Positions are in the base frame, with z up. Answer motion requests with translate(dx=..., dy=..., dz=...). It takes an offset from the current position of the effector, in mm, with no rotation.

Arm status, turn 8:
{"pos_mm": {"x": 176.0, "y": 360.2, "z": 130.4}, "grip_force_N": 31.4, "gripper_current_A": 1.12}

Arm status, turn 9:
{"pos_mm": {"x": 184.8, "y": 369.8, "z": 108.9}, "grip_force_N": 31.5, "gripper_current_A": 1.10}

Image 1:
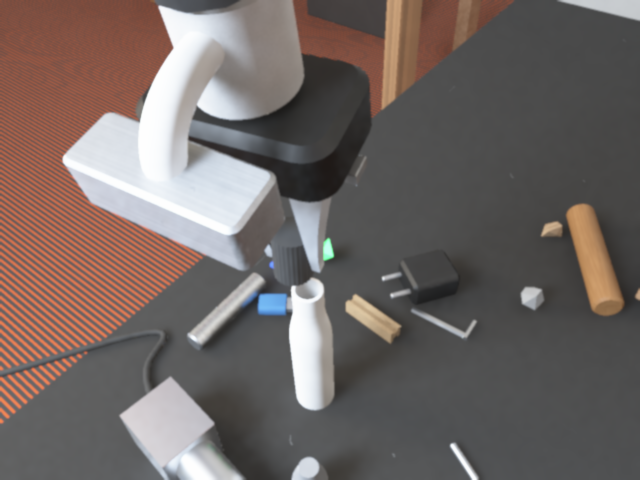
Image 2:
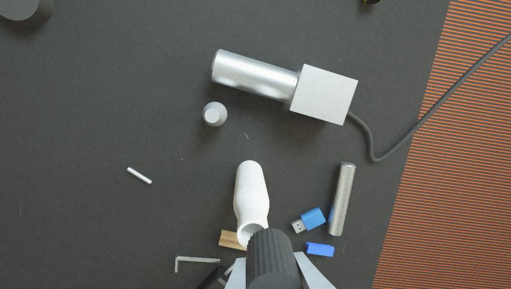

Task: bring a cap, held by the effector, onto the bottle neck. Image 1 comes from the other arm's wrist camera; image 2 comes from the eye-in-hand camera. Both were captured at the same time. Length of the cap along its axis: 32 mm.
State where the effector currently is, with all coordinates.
{"x": 184.8, "y": 369.8, "z": 108.9}
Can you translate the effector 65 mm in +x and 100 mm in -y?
translate(dx=65.0, dy=-100.0, dz=0.0)
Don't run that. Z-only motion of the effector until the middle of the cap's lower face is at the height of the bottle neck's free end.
translate(dx=0.0, dy=0.0, dz=-13.2)
